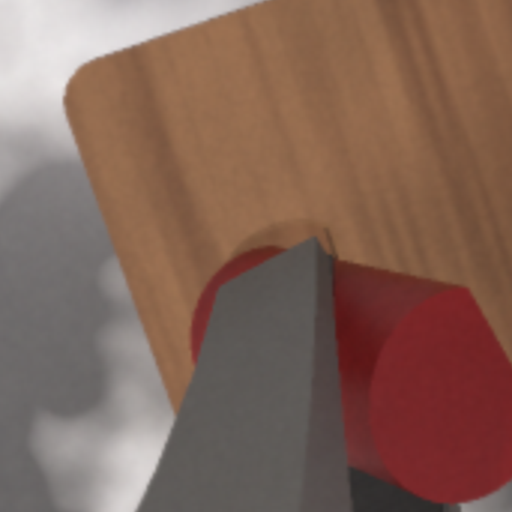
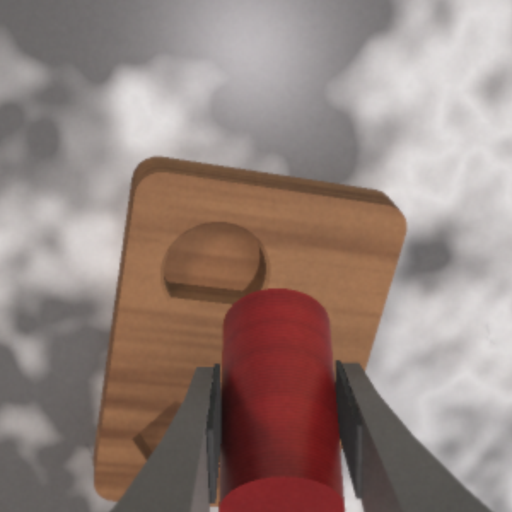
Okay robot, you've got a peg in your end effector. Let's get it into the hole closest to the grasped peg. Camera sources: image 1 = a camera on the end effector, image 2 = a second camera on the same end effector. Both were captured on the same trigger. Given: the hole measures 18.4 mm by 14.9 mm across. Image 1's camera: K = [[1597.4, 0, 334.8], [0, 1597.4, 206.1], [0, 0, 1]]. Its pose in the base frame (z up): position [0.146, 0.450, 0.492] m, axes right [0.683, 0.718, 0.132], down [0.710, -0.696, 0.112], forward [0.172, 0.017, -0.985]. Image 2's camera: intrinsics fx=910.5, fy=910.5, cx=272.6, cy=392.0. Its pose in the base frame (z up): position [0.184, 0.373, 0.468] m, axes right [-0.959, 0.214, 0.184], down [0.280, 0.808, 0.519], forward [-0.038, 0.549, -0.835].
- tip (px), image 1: (271, 333)
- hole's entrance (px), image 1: (301, 308)
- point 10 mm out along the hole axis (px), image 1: (312, 324)
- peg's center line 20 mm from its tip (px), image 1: (379, 368)
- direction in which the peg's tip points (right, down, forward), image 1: [-0.47, -0.07, 0.88]
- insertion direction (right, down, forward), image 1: [-0.13, -0.11, 0.98]
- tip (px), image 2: (276, 327)
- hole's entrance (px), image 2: (216, 274)
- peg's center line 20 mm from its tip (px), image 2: (279, 433)
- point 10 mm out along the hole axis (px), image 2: (223, 299)
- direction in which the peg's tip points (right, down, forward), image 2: [-0.02, -0.77, 0.64]
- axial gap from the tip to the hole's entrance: 28.3 mm
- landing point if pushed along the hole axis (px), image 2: (246, 253)
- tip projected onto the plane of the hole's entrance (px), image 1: (247, 283)
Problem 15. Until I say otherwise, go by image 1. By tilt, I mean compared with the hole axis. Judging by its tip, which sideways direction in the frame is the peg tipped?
Left
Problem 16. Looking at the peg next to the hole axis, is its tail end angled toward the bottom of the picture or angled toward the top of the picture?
up
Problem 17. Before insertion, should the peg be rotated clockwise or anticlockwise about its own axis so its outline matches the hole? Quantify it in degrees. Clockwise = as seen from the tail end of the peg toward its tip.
clockwise, 14°
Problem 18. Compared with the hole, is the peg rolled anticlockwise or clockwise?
anticlockwise
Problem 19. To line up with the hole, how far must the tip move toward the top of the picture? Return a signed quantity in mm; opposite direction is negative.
-2.8
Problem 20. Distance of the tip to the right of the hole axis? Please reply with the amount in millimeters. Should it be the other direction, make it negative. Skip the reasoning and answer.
-5.9
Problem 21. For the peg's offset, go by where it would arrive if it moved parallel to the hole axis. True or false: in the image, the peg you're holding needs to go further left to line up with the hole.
False
